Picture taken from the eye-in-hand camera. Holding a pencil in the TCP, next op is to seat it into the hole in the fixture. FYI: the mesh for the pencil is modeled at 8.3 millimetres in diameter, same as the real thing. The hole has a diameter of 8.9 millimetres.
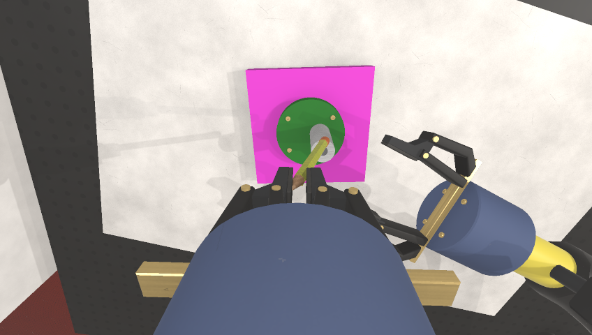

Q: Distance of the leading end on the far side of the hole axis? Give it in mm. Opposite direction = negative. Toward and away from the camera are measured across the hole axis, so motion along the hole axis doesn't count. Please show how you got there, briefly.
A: Leading end at (325, 140), hole at (323, 151)
Gap along the axis ≈ 6.4 mm
Pushed straight in, it lands at (324, 138)
Its miss has a component of 12.4 px to the near side
Scale that way ≈ 1.03 px/mm
Offset = 12.4 / 1.03 = 12.0 mm
=> -12.0
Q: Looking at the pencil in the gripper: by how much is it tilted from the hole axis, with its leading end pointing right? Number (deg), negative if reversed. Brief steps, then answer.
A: Leading end at (325, 140)
50 mm back along its center line: (312, 160)
If it were straight, that would be at (330, 163)
The difference has a component of 17.3 px left
At about 1.41 px/mm, that's 17.3 / 1.41 = 12.3 mm
Its tail end leans asin(12.3 / 50) = 14° that way, so its leading end points right
=> +14
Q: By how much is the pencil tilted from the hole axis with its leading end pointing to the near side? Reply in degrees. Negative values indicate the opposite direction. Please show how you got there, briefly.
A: Leading end at (325, 140)
50 mm back along its center line: (312, 160)
If it were straight, that would be at (330, 163)
The difference has a component of 6.2 px to the near side
At about 1.28 px/mm, that's 6.2 / 1.28 = 4.8 mm
Its tail end leans asin(4.8 / 50) = 6° that way, so its leading end points to the far side
=> -6
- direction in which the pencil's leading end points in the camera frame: [0.28, -0.38, 0.88]
